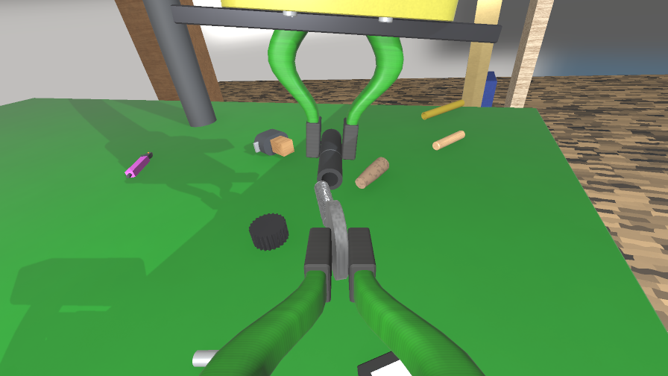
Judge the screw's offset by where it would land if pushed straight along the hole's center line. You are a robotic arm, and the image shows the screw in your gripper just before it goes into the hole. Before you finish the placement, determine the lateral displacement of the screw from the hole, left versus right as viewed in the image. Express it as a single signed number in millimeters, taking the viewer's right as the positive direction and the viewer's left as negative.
-3.3 mm
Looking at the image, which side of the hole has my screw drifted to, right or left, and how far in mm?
Left, 3.3 mm
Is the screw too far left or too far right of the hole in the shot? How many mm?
Left, 3.3 mm
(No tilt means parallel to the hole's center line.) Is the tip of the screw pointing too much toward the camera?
No
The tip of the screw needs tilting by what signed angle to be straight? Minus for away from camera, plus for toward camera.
+2°
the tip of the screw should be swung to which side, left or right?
right
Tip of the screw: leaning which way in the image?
Left
